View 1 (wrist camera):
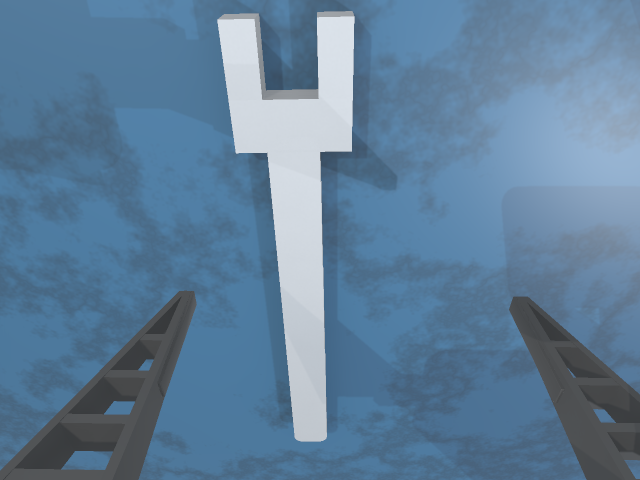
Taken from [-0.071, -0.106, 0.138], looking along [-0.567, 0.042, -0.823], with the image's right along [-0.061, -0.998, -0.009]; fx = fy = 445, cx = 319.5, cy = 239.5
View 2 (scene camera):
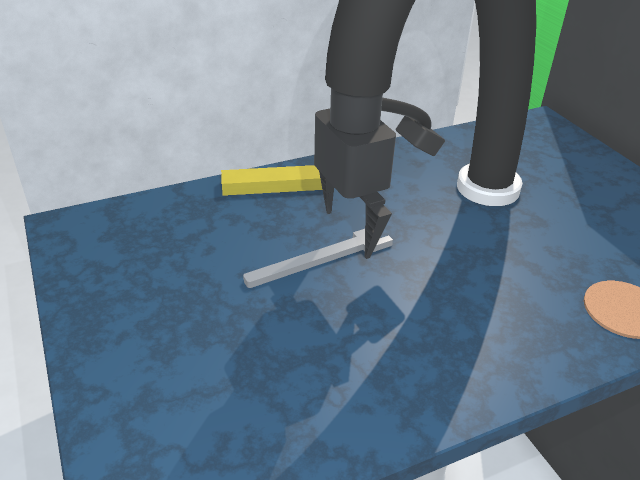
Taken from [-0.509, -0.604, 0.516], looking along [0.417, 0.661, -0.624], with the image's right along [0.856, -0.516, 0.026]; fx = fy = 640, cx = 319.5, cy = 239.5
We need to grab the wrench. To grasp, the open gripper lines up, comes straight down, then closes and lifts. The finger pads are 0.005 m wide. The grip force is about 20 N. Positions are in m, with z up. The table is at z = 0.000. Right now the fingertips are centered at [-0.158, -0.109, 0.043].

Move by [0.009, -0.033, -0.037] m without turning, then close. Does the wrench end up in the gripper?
No.

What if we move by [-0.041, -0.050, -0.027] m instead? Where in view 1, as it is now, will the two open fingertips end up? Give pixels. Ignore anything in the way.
[362, 325] and [598, 329]

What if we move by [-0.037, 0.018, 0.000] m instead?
[167, 382] and [437, 386]
